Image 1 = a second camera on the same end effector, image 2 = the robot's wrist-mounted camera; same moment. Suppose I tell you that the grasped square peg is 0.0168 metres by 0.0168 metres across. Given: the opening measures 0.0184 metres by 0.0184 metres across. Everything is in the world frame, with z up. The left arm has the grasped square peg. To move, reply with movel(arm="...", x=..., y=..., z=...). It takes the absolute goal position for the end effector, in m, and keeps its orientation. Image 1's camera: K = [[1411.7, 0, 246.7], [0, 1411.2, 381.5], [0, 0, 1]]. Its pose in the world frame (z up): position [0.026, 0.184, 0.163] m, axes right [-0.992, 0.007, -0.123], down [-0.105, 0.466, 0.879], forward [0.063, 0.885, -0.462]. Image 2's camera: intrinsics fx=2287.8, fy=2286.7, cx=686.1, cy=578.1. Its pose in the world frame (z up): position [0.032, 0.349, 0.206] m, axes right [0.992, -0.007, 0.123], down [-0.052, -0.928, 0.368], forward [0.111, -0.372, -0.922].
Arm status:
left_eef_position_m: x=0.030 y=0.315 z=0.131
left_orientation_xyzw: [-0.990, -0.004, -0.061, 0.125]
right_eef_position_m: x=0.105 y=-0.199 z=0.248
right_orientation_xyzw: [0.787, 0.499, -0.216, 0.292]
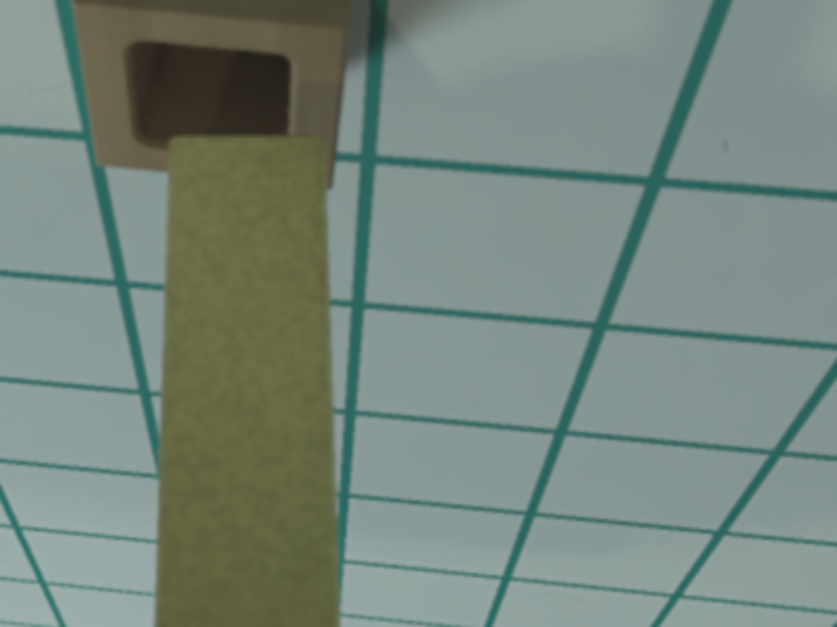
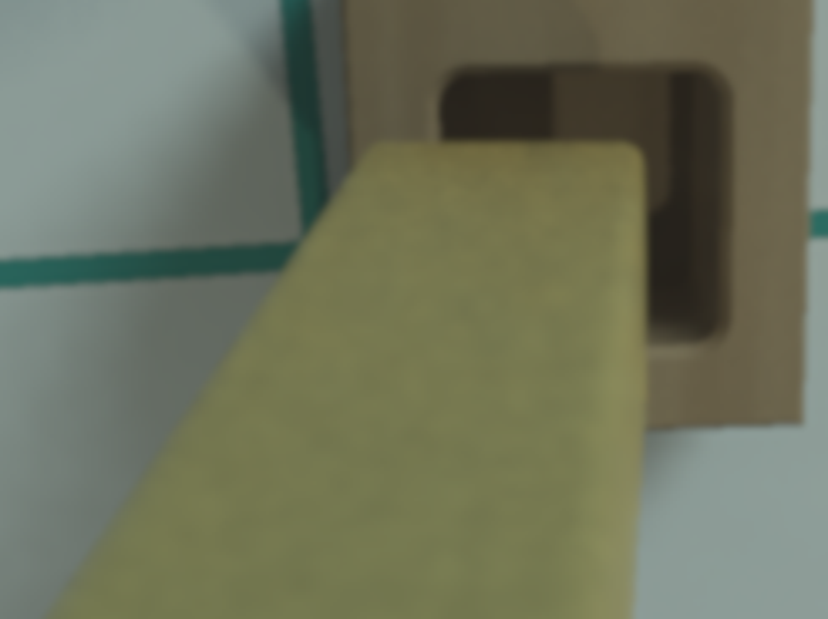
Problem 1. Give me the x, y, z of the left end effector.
x=0.030 y=0.315 z=0.131
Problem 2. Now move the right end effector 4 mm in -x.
movel(arm="right", x=0.101, y=-0.199, z=0.248)
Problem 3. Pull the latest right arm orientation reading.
[0.787, 0.499, -0.216, 0.292]
